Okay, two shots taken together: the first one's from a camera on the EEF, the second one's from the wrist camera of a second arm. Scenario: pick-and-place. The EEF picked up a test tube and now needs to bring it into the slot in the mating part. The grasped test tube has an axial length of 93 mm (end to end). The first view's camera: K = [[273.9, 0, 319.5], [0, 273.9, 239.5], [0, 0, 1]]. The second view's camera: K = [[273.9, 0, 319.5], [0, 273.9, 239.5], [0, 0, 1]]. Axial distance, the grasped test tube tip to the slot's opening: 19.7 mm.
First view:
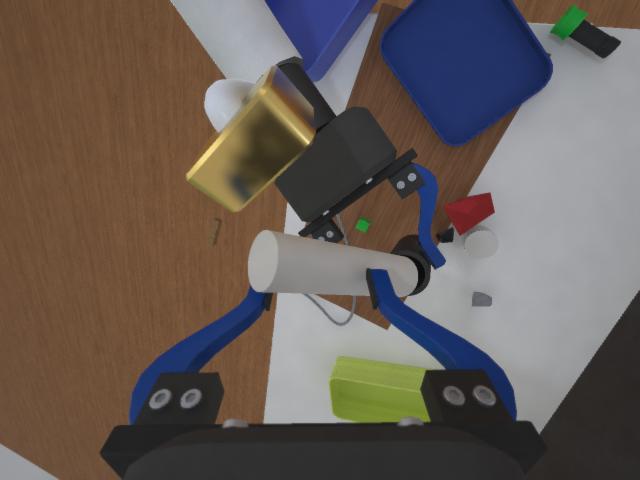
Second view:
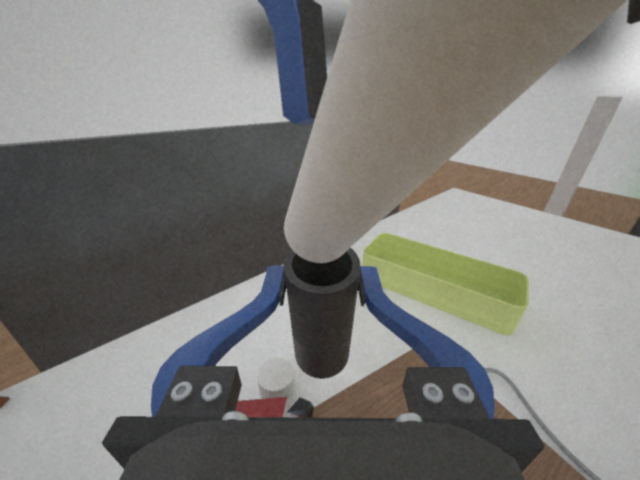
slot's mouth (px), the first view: (405, 273)
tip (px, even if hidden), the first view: (400, 276)
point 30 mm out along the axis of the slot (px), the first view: (399, 288)
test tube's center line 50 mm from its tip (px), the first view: (340, 269)
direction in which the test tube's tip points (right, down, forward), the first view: [0.77, 0.15, 0.62]
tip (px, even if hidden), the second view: (318, 230)
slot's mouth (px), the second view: (322, 262)
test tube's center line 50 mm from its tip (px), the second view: (379, 134)
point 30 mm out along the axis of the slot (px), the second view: (322, 199)
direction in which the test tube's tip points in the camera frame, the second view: [-0.23, 0.32, 0.92]
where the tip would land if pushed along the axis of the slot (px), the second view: (318, 269)
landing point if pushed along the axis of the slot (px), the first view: (404, 267)
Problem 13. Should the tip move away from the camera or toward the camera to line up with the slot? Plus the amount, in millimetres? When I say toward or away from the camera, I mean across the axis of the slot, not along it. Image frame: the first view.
away, 3 mm
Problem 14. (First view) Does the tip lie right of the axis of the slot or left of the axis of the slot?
left
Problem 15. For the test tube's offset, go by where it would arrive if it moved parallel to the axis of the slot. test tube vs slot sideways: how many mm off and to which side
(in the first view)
2 mm, left
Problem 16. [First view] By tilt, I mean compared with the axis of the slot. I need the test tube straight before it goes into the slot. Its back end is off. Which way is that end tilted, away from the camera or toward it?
Toward the camera.
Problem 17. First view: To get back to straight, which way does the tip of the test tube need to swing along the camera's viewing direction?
Toward the camera
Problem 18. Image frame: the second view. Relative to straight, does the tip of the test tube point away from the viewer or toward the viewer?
away
